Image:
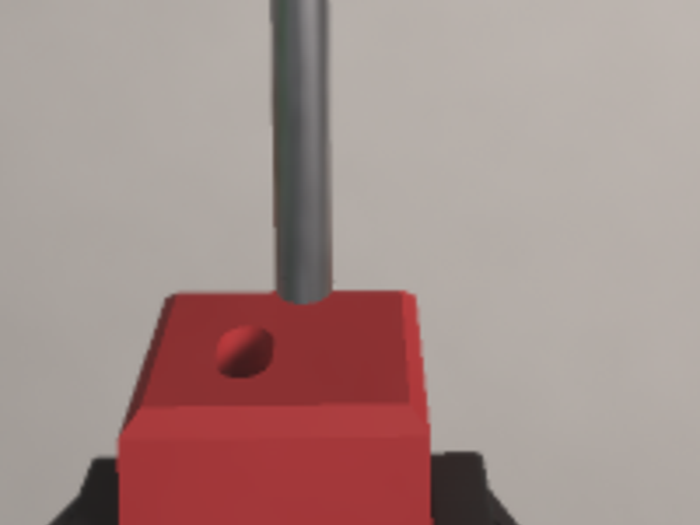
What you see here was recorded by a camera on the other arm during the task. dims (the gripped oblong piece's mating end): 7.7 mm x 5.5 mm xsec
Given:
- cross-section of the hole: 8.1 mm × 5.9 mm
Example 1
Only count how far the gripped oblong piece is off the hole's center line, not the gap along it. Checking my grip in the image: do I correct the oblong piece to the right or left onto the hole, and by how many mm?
Left, 6.0 mm
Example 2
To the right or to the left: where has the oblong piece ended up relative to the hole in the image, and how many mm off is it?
To the right, 6.0 mm
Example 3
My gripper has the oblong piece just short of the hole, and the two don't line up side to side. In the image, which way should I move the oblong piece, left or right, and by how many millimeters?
Left, 6.0 mm
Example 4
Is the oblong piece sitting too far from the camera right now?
No
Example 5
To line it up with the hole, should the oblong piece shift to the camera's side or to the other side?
the other side
